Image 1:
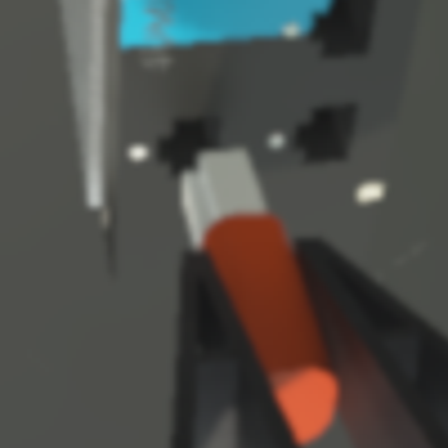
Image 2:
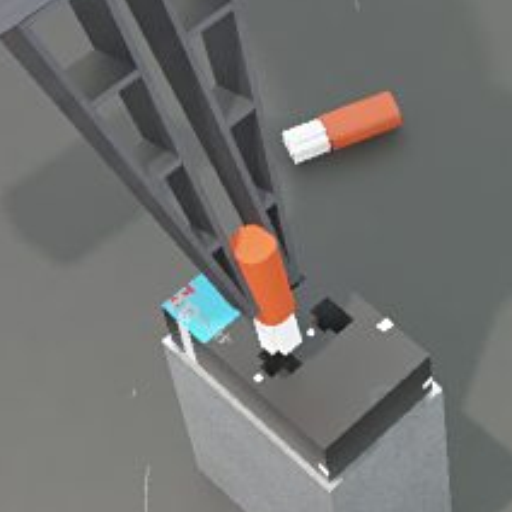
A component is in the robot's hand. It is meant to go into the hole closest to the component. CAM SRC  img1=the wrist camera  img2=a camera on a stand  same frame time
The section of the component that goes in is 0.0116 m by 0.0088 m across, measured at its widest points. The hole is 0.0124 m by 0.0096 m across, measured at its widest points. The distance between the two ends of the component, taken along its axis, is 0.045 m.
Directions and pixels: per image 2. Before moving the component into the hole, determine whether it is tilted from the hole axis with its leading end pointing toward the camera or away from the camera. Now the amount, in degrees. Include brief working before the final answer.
If it were straight, the component would be seen about 32° from end-on
It's seen about 38° from end-on
Its rear end leans 38 - 32 = 6° away from the camera, so its leading end points toward the camera
=> toward, 6°
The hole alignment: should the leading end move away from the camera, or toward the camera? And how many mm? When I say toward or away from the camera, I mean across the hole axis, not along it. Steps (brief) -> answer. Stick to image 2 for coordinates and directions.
Image 2: leading end at (281, 338), hole at (280, 359)
Image 1: leading end at (220, 181), hole at (195, 147)
Let g be the gap along the axis, d the offset away from image 2's camera, and s the offset to the right in image 2
s ≈ 1.5 mm
In image 2 it looks 6.1 mm out along the axis: 0.52 g + 0.85 d = 6.1
In image 1 it looks 5.9 mm out along the axis: 0.72 g - 0.49 d + 0.49 s = 5.9
Solving: g = 8.5 mm, d = 2.0 mm
=> toward, 2.0 mm
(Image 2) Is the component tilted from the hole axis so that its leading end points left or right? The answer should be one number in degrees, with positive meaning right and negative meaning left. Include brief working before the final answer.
Leading end at (281, 338)
30 mm back along its center line: (261, 276)
If it were straight, that would be at (270, 284)
The difference has a component of 7.2 px left
At about 3.53 px/mm, that's 7.2 / 3.53 = 2.0 mm
Its rear end leans asin(2.0 / 30) = 4° that way, so its leading end points right
=> 4
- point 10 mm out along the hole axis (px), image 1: (206, 194)
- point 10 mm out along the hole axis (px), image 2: (276, 342)
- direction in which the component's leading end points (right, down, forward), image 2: [0.06, 0.70, 0.71]
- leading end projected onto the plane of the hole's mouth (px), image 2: (283, 353)
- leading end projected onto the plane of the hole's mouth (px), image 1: (210, 141)
